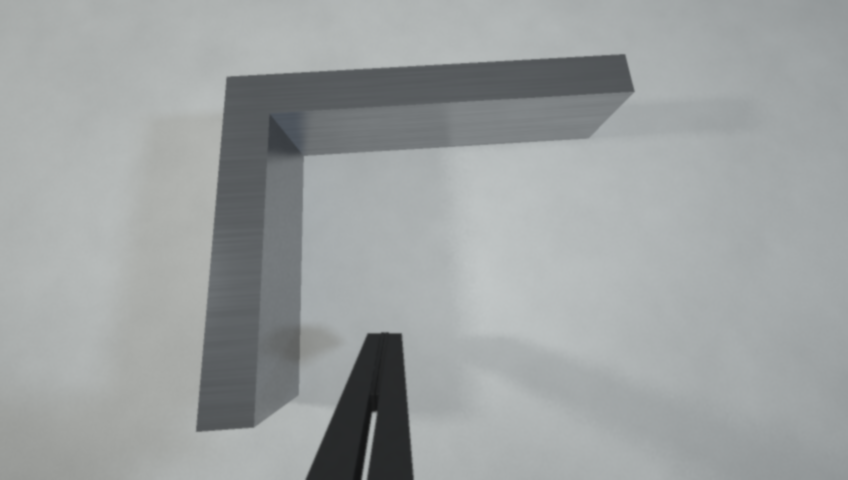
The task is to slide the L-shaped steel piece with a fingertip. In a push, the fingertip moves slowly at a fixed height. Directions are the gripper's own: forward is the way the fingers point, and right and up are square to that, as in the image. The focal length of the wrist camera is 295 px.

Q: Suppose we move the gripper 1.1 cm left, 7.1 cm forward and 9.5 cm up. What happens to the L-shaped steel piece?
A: It slides along with almost no turn.

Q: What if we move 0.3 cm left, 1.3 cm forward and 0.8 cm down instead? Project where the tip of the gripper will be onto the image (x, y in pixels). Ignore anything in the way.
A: (383, 332)
